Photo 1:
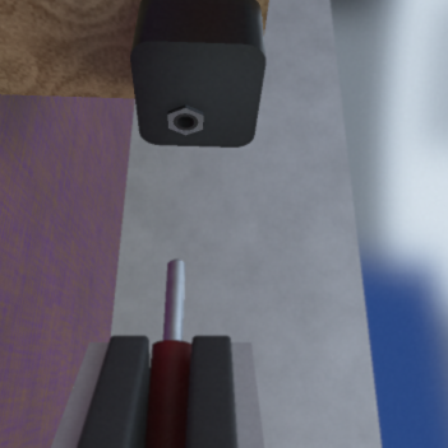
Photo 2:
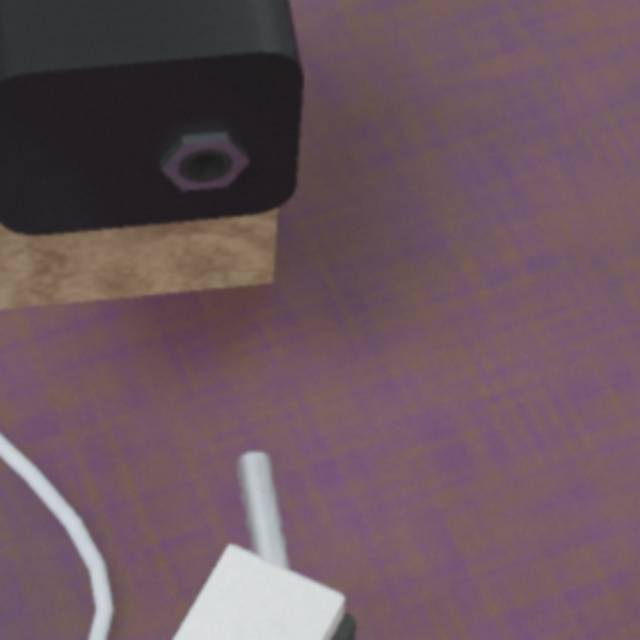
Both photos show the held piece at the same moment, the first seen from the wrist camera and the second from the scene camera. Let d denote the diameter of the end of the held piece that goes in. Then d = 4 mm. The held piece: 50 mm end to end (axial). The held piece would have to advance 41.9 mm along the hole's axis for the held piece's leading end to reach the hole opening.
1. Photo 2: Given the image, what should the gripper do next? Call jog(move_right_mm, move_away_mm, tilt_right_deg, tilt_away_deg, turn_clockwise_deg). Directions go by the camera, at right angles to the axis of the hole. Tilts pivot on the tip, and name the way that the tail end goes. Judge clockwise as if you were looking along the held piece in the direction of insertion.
jog(-0.3, -0.2, -1, 1, 0)
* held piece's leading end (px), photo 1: (176, 261)
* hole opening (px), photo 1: (185, 122)
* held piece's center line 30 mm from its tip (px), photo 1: (169, 414)
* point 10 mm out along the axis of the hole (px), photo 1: (184, 150)
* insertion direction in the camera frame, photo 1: [0.01, -0.77, 0.64]
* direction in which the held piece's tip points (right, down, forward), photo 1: [0.00, -0.78, 0.63]
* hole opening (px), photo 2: (205, 165)
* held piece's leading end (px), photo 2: (252, 457)
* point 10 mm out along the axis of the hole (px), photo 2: (215, 230)
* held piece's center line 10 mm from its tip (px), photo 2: (265, 533)
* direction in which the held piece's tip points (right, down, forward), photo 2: [-0.14, -0.81, 0.57]
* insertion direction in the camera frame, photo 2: [-0.12, -0.82, 0.56]
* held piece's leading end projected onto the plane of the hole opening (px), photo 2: (207, 166)
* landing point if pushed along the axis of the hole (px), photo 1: (184, 122)
